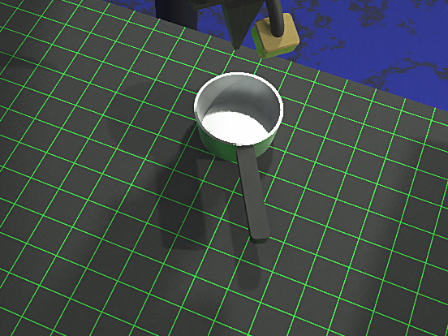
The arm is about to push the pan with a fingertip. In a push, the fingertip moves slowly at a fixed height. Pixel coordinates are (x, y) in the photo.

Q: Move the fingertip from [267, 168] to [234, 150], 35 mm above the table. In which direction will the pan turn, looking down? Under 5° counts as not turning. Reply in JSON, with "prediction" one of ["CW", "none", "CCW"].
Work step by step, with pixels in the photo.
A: In the photo, it goes mostly left.
The center of mass is at [238, 127]. Projected to the push's height, it's at [239, 121].
The push's line passes below the center of mass.
Pushing left, below the center of mass, turns it clockwise.
Answer: {"prediction": "CW"}
